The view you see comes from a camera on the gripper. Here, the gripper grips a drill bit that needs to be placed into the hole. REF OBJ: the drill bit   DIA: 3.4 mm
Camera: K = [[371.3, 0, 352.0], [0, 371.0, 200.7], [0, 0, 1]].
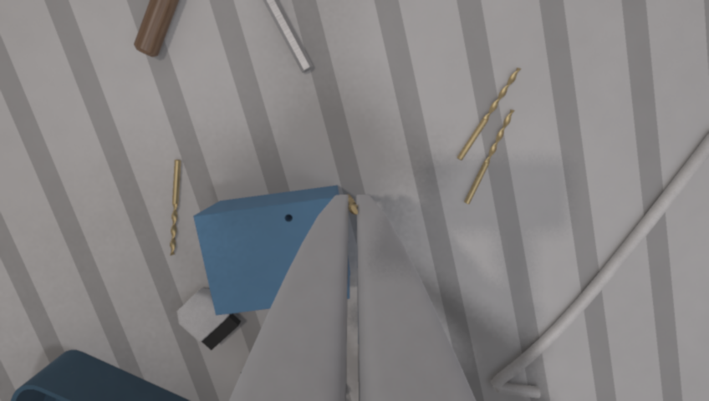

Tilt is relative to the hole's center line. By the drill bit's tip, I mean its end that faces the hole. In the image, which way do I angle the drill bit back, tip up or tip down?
Tip up
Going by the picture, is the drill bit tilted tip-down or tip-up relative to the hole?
tip-down
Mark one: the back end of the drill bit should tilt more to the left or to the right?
left
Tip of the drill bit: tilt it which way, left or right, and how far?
3° to the right
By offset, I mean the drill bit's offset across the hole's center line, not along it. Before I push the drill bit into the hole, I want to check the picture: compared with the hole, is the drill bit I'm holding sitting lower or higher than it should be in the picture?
higher
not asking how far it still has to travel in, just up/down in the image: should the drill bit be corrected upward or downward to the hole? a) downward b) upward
a
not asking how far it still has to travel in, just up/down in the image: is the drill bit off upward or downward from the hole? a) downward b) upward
b
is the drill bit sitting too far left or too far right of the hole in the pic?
too far right
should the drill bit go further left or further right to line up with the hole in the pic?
further left
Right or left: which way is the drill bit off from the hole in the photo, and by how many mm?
Right, 28.0 mm
